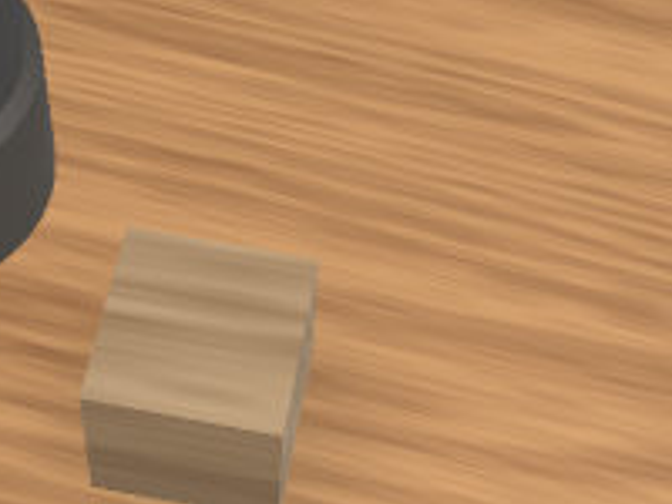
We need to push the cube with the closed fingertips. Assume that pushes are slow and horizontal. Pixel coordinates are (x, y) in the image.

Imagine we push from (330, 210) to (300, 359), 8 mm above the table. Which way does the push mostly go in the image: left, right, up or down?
down

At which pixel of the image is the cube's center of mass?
(203, 375)

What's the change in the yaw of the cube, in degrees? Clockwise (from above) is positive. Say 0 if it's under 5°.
29
